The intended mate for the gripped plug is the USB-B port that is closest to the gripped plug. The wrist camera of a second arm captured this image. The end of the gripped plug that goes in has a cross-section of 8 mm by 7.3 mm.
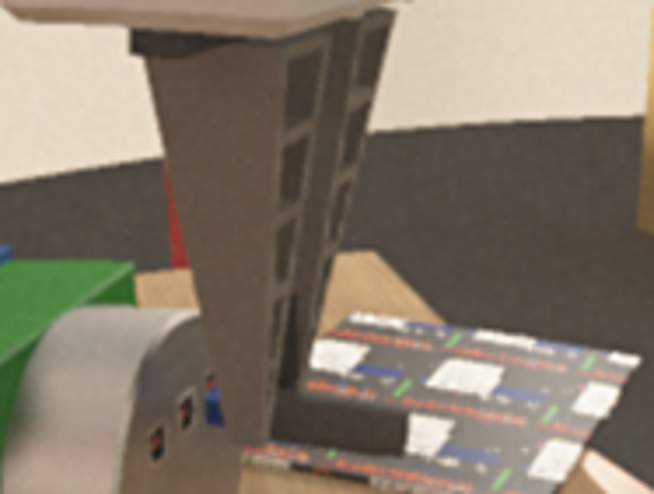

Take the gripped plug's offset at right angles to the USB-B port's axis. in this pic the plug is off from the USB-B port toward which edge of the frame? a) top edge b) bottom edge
a
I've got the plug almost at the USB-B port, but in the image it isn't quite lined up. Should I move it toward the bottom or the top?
bottom
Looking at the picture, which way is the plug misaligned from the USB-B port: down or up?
Up
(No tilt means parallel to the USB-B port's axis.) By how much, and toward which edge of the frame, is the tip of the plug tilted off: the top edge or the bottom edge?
3° toward the top edge
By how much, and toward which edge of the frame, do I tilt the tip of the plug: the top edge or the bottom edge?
3° toward the bottom edge
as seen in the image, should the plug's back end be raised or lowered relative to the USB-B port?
it should be raised.
